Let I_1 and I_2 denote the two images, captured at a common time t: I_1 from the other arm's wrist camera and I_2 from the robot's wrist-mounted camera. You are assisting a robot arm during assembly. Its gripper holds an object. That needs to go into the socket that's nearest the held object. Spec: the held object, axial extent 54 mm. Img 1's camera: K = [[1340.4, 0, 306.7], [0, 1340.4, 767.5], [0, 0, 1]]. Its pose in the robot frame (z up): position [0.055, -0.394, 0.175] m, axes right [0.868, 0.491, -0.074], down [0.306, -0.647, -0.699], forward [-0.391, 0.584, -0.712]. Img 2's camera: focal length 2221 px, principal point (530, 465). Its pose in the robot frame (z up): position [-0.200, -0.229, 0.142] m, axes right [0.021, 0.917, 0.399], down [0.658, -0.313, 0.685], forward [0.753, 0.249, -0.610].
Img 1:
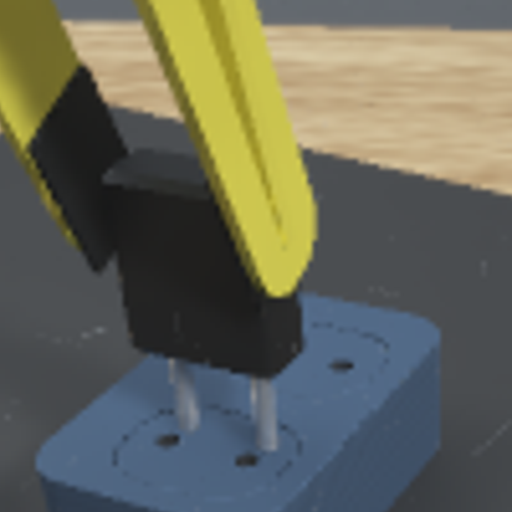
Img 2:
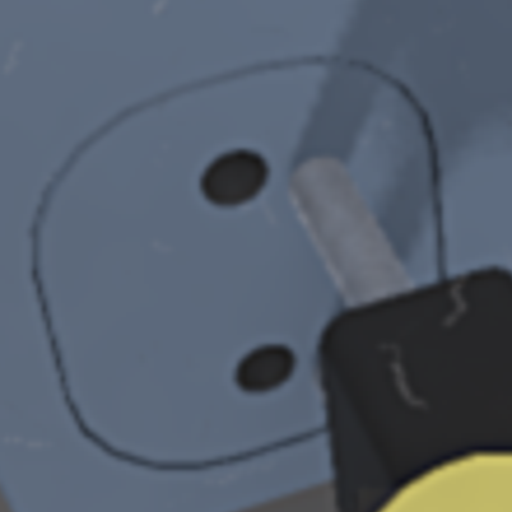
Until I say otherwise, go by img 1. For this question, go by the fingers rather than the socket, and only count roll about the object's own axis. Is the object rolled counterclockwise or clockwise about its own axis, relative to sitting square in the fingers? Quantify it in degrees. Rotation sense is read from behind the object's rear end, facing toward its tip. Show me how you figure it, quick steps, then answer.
Across its tip, its midline runs from (182, 426) to (277, 450)
Square in the fingers, that would run from (182, 426) to (277, 450)
So it's rolled about 0°
So: 0 degrees

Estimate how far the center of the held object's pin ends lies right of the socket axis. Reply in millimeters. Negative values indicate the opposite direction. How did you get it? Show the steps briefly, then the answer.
Tip at (228, 438), socket at (206, 450)
Gap along the axis ≈ 0.1 mm
Pushed straight in, it lands at (228, 438)
Its miss has a component of 23.5 px right
Scale that way ≈ 4.9 px/mm
Offset = 23.5 / 4.9 = 4.8 mm
So: 4.8

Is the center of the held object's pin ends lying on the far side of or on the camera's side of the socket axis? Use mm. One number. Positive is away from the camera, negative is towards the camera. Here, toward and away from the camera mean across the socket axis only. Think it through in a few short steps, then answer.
Img 1: tip at (228, 438), socket at (206, 450)
Img 2: tip at (325, 276), socket at (250, 278)
Let g be the gap along the axis, d the offset away from img 1's camera, and s the offset to the right in img 1
s ≈ 4.8 mm
In img 1 it looks 1.8 mm out along the axis: 0.85 g + 0.52 d - 0.01 s = 1.8
In img 2 it looks 4.9 mm across the axis (right is positive): 0.92 d + 0.4 s = 4.9
Solving: g = 0.2 mm, d = 3.2 mm
So: 3.2

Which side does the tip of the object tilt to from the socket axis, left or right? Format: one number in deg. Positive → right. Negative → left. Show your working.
Tip at (228, 438)
50 mm back along its center line: (196, 193)
If it were straight, that would be at (196, 193)
The difference has a component of 0.0 px right
At about 5.6 px/mm, that's 0.0 / 5.6 = 0.0 mm
Its rear end leans asin(0.0 / 50) = 0° that way
So: 0

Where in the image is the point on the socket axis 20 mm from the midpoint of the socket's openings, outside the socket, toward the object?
(193, 360)

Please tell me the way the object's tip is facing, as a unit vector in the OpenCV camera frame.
[0.07, 0.70, 0.71]

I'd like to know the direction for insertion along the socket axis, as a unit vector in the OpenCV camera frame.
[0.07, 0.70, 0.71]

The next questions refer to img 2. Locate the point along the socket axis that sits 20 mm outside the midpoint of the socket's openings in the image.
(347, 468)

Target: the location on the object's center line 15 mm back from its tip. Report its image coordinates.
(400, 413)

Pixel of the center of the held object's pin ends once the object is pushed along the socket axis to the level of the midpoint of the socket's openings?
(324, 274)
